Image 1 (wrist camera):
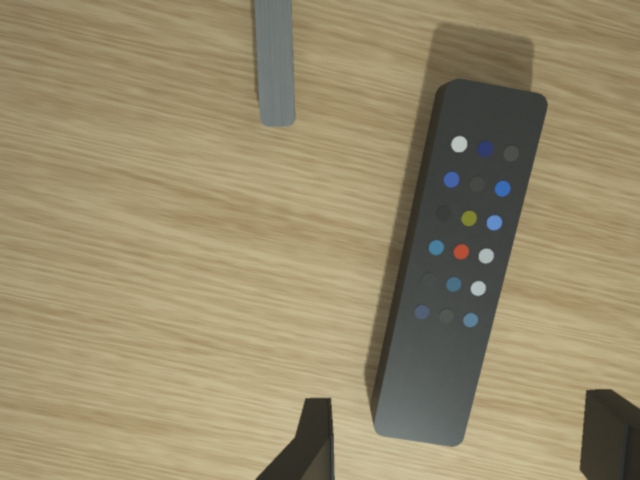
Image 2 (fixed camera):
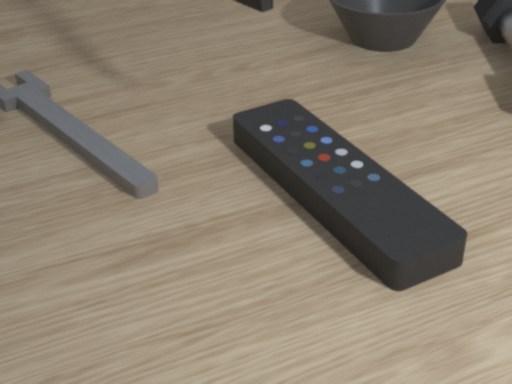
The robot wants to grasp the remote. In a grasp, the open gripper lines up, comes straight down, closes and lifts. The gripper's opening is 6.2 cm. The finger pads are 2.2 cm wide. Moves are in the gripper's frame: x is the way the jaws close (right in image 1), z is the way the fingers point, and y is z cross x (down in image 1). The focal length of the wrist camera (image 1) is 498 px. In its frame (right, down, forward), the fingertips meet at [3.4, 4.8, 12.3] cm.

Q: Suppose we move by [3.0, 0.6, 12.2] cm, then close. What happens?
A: It's held firmly, and lifts cleanly.

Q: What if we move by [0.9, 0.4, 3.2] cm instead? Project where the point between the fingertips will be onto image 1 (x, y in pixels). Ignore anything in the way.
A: [456, 386]

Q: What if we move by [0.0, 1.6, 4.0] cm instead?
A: [422, 408]
